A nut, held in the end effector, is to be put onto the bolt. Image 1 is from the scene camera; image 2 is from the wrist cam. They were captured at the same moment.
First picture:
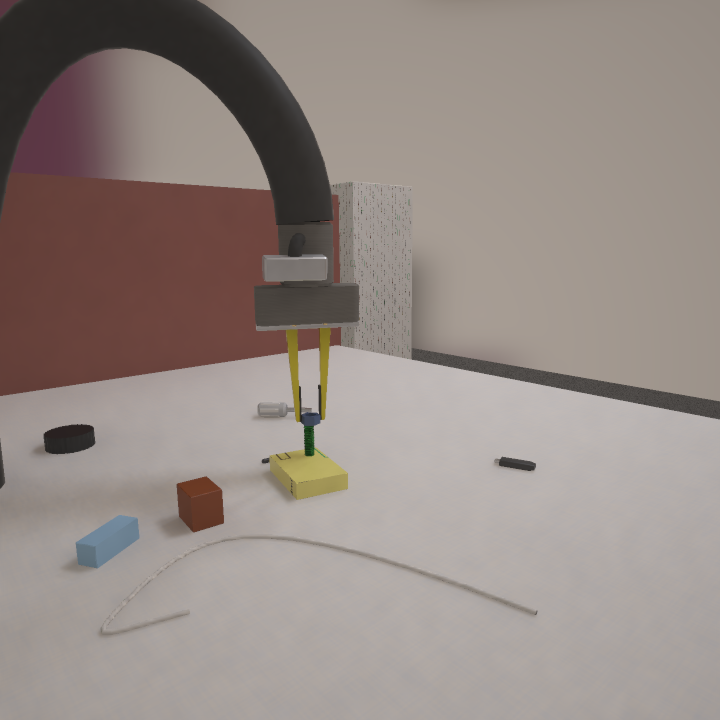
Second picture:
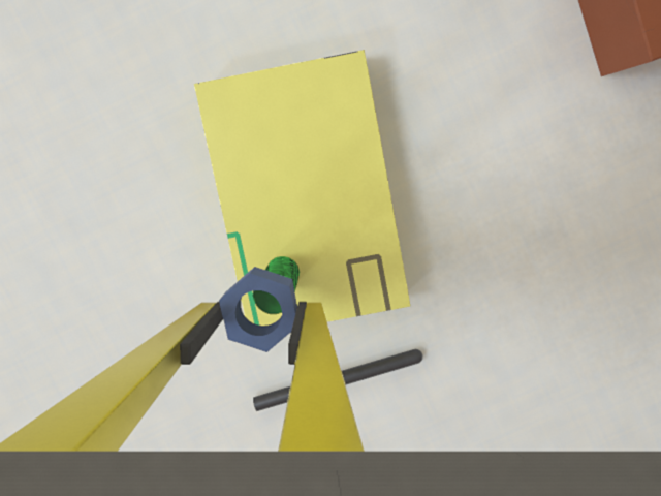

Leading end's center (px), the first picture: (310, 423)
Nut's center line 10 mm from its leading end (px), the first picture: (310, 414)
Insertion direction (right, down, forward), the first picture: [0.01, 0.98, 0.20]
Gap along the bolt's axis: 2.3 mm
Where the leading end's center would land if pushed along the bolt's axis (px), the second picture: (263, 301)
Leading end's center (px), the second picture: (262, 303)
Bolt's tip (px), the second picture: (272, 295)

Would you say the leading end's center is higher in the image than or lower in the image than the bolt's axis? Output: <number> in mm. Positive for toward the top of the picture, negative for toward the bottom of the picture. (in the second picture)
-1.9

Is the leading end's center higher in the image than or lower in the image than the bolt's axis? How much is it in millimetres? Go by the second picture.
1.9 mm lower
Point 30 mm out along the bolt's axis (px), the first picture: (308, 400)
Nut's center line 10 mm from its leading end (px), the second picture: (258, 313)
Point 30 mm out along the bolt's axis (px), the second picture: (260, 324)
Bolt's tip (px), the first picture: (308, 425)
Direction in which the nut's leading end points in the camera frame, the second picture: [0.00, -0.13, 0.99]
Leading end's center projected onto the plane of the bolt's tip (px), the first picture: (310, 425)

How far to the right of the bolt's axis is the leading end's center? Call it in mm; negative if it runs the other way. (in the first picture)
2.3

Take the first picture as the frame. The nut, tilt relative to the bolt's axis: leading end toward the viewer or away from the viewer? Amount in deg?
0°

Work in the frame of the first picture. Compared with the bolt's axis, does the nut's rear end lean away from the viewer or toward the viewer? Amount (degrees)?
0°
